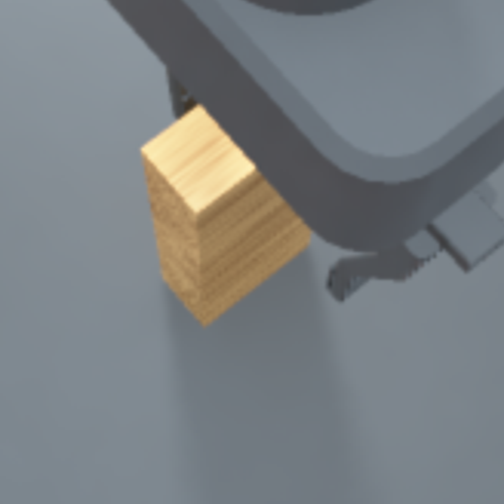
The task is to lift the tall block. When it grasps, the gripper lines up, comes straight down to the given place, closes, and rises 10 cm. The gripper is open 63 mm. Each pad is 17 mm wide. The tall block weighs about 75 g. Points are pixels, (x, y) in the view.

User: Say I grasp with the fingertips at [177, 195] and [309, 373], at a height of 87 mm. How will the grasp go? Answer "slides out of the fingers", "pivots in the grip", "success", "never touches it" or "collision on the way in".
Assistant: collision on the way in
